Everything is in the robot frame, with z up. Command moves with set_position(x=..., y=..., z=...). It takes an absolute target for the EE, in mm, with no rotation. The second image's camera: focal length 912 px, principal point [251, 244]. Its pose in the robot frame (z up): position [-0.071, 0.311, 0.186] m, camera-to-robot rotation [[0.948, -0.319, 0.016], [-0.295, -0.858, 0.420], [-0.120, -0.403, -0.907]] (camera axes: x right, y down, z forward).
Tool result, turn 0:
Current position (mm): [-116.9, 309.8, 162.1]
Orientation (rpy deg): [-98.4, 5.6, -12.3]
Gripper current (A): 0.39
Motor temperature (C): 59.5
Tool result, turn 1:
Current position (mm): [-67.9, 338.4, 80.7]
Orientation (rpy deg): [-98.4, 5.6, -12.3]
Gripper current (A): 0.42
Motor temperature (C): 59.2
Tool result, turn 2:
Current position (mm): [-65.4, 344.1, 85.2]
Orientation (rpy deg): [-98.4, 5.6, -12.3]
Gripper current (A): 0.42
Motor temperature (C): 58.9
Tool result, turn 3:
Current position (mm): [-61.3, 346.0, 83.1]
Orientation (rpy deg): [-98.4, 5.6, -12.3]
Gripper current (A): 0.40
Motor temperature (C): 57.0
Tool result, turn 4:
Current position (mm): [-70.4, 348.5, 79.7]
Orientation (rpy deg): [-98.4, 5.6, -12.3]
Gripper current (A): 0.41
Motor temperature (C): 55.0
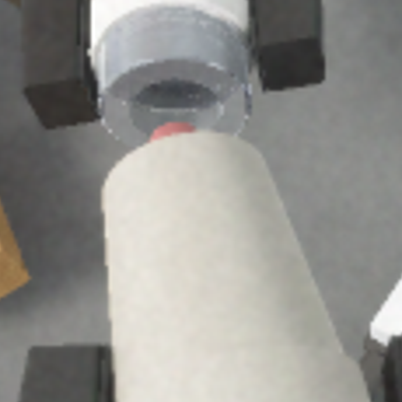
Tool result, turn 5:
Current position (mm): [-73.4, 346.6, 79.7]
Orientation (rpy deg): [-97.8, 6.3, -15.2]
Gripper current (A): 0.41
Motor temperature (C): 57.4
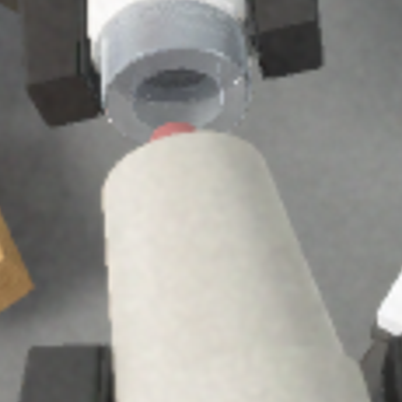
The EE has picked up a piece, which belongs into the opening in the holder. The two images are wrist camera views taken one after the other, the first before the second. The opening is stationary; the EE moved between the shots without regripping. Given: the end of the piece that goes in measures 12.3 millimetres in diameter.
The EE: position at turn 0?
[-116.9, 309.8, 162.1]

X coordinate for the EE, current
-73.4

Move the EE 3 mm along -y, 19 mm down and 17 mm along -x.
set_position(x=-90.4, y=343.6, z=60.7)
